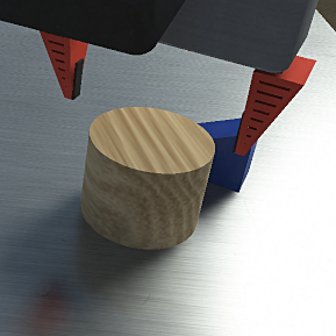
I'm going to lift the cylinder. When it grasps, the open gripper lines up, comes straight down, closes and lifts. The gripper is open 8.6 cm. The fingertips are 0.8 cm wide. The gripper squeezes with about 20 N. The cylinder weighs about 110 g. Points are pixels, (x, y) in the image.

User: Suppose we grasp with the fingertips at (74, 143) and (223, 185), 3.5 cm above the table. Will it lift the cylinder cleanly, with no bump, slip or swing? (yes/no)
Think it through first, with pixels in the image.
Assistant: Way in: clear.
The fingers overlap it by 1.6 cm from their tips.
Width at the pads: 6.7 cm
Once gripped, the pads press on it head-on.
Weight: about 110 g
Center of mass: (144, 175), 0.3 cm horizontally from the middle of where it's gripped
The pads can hold that.
Answer: yes
